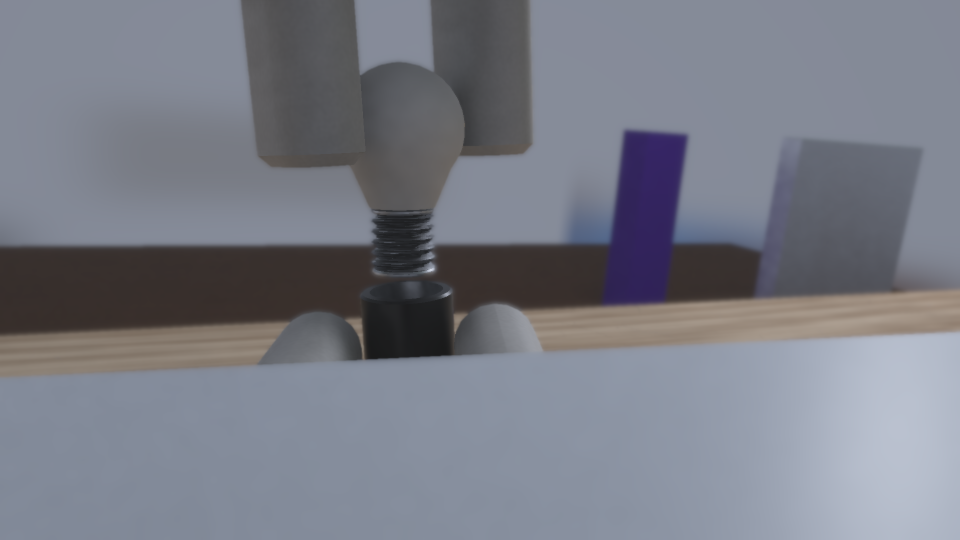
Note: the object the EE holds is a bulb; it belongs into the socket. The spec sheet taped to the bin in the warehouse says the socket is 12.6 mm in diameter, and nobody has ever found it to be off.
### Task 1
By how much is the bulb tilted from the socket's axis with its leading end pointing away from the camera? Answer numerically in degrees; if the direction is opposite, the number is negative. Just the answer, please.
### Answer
-1
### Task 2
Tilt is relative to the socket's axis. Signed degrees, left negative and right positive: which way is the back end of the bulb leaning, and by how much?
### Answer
+2°
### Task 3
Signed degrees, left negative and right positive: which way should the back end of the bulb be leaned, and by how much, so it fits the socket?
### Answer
-2°
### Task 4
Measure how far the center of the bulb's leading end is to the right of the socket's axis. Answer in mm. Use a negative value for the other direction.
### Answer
-0.3
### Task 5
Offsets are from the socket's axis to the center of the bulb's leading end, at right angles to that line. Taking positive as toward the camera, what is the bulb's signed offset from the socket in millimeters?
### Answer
-8.9 mm
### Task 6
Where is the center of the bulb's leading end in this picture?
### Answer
[403, 272]
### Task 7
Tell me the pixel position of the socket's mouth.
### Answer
[406, 289]
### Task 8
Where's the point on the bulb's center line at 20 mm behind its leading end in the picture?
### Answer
[401, 162]
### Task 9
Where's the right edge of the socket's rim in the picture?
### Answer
[442, 287]
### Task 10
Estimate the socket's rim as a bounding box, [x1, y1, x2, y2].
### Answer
[369, 281, 442, 299]
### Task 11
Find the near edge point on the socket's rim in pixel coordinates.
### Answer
[407, 299]
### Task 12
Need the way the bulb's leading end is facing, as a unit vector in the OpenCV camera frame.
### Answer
[0.00, 0.98, 0.18]
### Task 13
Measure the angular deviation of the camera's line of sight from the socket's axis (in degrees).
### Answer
76°
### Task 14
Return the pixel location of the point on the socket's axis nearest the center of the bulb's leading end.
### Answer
[406, 283]
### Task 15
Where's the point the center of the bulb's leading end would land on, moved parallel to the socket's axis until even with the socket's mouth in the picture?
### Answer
[404, 278]
